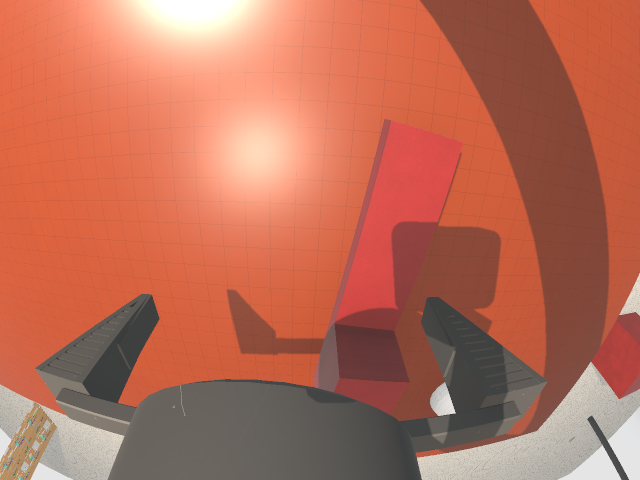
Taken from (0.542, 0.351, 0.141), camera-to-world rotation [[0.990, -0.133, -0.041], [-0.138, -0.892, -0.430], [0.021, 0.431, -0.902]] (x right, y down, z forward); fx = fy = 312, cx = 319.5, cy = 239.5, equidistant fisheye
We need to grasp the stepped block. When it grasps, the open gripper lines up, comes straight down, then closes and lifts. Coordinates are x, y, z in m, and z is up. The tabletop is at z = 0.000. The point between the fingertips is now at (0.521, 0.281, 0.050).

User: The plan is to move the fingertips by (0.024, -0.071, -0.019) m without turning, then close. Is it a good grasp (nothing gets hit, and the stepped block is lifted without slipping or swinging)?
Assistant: Yes
